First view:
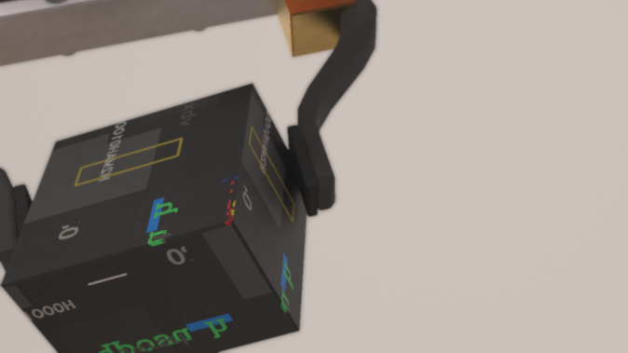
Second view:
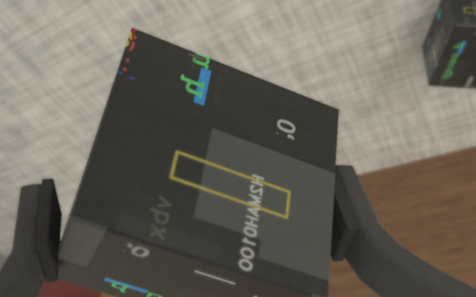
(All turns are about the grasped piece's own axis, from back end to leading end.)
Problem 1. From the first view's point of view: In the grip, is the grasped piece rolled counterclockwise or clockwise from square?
Counterclockwise
